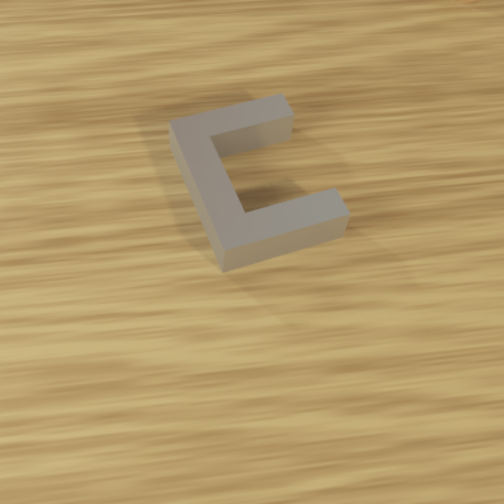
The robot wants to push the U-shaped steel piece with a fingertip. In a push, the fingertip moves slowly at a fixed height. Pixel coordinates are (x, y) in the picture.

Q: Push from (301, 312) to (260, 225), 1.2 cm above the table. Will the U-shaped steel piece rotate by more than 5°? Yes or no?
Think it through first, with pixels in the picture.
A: In the picture, it goes mostly up.
The center of mass is at (241, 181).
The push's line passes through the center of mass.
Pushing up, through the center of mass, slides it with almost no turn.
Answer: No
